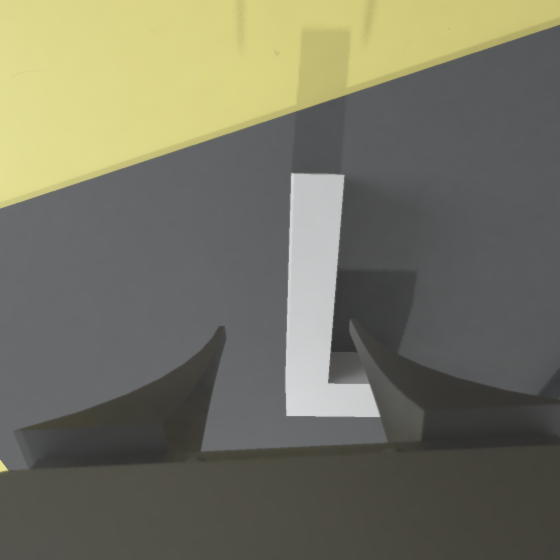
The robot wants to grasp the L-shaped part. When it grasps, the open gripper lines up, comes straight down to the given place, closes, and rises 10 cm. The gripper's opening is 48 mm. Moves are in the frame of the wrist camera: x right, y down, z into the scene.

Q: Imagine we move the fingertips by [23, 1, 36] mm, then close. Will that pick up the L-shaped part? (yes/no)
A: yes

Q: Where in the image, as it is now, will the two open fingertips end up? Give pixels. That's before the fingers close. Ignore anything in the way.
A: [283, 322] and [380, 317]

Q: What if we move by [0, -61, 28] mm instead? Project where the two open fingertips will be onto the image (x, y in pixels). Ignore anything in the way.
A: [235, 193] and [336, 187]

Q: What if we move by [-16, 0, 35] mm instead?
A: [204, 320] and [301, 315]

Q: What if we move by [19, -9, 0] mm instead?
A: [275, 309] and [399, 303]

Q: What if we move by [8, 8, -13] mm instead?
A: [241, 360] and [380, 353]
